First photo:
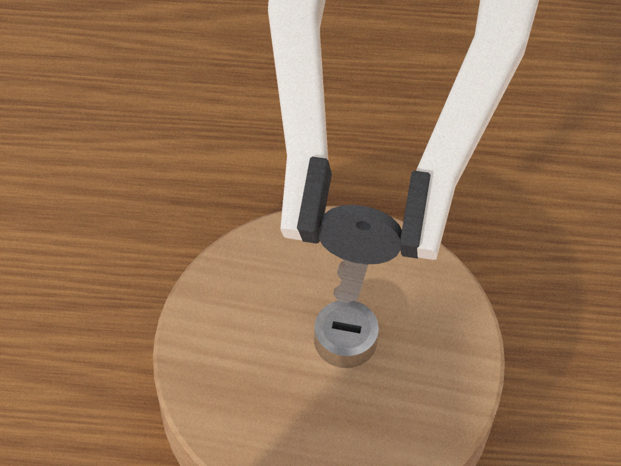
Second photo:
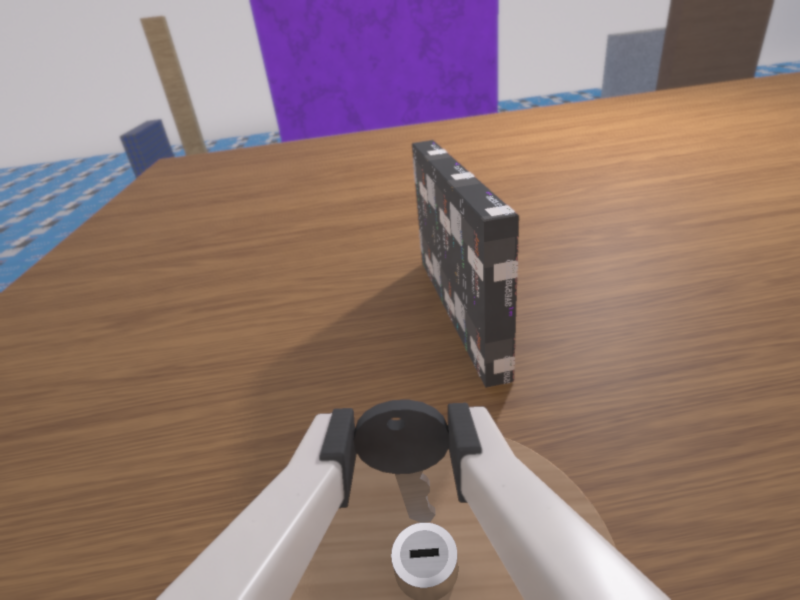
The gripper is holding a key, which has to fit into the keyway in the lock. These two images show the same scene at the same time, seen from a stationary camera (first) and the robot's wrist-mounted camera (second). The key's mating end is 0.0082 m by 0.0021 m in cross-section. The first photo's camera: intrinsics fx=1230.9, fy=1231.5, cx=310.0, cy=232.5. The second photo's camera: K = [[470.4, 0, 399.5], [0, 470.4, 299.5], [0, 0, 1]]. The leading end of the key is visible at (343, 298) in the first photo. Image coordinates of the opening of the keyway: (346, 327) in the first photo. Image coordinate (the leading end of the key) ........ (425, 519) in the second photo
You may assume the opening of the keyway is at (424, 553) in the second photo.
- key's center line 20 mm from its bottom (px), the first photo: (353, 261)
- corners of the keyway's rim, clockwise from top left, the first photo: (333, 321), (361, 326), (360, 333), (331, 328)
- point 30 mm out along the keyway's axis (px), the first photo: (350, 274)
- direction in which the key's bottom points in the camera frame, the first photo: [-0.12, 0.55, 0.83]
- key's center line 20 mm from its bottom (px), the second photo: (412, 473)
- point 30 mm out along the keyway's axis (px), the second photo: (415, 487)
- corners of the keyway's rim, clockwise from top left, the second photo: (409, 550), (438, 547), (439, 556), (409, 558)
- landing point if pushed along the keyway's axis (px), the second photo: (430, 552)
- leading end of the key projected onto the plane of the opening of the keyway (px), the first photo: (340, 326)

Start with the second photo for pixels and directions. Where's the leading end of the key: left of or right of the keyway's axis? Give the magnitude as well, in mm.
2 mm right

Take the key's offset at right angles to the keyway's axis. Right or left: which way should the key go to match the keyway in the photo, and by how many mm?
Left, 2 mm

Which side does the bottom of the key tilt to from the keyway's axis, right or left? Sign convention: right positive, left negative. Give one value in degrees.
6

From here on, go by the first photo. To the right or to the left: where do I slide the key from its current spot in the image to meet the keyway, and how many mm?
To the right, 2 mm

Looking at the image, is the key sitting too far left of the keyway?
Yes

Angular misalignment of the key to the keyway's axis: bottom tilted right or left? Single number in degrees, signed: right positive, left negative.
-6

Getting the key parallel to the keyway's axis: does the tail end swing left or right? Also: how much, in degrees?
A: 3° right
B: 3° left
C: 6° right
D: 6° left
D
